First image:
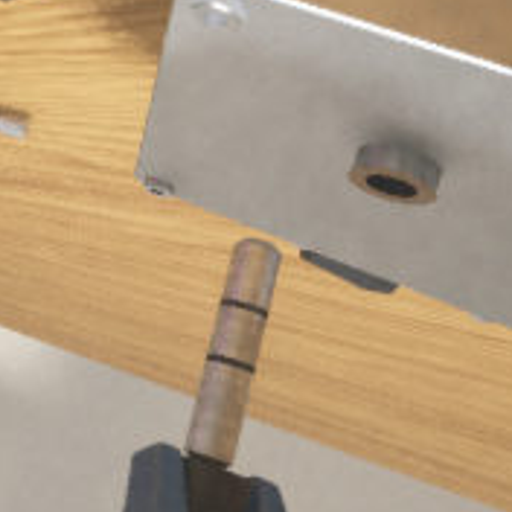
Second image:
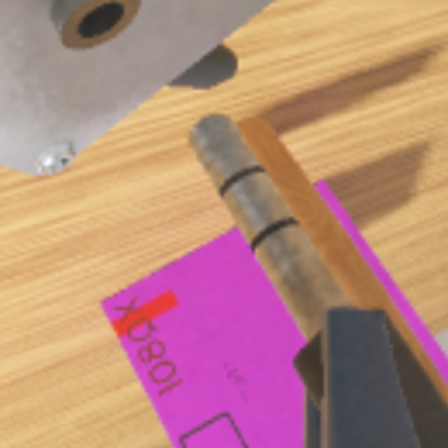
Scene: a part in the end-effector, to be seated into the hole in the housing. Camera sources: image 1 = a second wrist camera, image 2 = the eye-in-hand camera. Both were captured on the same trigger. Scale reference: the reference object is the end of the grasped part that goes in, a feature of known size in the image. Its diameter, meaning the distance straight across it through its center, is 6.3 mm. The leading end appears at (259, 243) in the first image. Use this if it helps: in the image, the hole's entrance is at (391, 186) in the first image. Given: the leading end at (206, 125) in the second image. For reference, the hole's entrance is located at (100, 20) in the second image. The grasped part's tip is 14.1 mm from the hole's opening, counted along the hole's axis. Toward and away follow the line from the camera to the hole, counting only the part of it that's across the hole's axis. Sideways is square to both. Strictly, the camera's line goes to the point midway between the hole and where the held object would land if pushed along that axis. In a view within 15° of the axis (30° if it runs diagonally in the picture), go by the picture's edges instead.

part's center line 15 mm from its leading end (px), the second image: (267, 223)
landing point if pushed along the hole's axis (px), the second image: (151, 41)

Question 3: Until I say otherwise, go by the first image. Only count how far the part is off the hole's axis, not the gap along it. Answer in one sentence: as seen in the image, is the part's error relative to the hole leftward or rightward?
Its error is leftward.

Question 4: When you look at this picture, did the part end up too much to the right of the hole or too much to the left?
left

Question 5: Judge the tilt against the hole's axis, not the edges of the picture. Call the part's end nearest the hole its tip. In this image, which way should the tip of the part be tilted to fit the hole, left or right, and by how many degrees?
Right, 6 degrees

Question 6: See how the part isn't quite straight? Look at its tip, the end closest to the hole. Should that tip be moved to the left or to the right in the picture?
Right
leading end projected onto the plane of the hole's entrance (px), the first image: (293, 153)
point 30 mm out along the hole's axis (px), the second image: (228, 225)
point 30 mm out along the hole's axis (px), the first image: (321, 394)
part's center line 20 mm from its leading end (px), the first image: (224, 387)

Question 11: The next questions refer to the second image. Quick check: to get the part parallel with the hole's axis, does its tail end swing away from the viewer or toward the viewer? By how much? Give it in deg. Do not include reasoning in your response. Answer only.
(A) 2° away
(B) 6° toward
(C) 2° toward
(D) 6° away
D
